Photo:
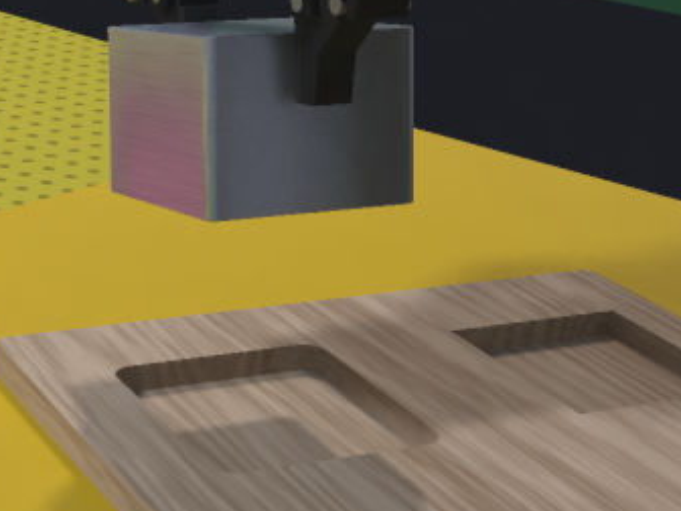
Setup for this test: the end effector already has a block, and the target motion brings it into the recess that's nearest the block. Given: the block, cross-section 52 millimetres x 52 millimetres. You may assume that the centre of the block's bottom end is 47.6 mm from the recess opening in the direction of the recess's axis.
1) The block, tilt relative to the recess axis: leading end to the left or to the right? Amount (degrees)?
Right, 5.2°
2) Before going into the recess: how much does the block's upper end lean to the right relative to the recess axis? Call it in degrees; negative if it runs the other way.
-5.2
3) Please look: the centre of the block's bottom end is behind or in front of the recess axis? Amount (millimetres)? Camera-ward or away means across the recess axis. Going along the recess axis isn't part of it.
Behind, 7.3 mm
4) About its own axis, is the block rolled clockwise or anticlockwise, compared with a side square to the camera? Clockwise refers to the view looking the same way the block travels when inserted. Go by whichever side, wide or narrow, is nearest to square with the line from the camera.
Anticlockwise
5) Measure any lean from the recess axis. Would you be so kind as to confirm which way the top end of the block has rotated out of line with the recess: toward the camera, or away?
Away
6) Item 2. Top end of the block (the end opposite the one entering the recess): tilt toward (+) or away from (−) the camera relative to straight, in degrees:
-9.1°
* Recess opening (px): (272, 403)
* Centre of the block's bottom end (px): (257, 196)
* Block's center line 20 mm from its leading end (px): (256, 110)
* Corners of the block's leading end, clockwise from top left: (107, 191), (297, 175), (418, 203), (209, 222)
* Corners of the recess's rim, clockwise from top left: (108, 368), (316, 342), (449, 441), (220, 476)
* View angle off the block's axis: 81.2°
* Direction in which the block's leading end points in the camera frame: [0.03, 0.99, 0.10]
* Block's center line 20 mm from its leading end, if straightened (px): (263, 113)
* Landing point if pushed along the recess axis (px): (241, 387)
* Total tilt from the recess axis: 10.5°
